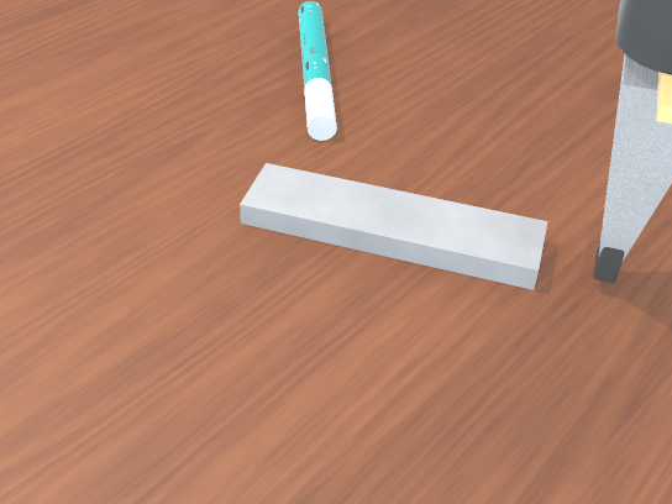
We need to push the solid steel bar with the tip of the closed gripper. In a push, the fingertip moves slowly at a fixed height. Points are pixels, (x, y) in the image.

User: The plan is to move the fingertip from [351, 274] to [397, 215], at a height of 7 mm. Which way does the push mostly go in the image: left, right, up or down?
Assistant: up

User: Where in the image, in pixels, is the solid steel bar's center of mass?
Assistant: [391, 222]

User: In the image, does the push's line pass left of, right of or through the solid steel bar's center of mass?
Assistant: Through it

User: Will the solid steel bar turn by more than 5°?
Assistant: No.
